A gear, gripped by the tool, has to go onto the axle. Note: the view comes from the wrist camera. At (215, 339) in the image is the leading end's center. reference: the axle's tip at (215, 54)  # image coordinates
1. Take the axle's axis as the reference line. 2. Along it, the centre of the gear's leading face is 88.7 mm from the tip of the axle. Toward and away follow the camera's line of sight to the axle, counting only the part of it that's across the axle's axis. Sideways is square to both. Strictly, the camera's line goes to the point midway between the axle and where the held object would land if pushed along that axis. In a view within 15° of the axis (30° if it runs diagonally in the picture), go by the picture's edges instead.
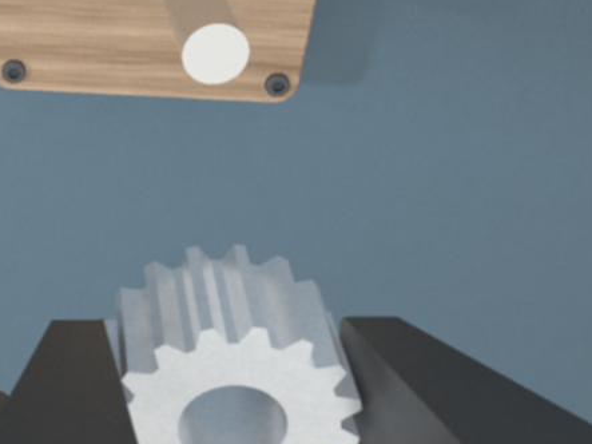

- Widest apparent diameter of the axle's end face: 68 px
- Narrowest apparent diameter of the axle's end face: 58 px
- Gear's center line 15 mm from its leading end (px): (230, 415)
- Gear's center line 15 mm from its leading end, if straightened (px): (235, 415)
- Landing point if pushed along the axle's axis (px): (142, 59)
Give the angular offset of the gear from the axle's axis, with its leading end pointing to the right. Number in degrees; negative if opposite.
2
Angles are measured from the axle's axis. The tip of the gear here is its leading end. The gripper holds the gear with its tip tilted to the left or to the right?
The tip is tilted to the right.
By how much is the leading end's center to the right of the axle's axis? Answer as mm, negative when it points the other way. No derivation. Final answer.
-13.6
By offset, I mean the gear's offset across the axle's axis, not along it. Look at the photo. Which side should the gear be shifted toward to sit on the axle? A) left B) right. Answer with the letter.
B
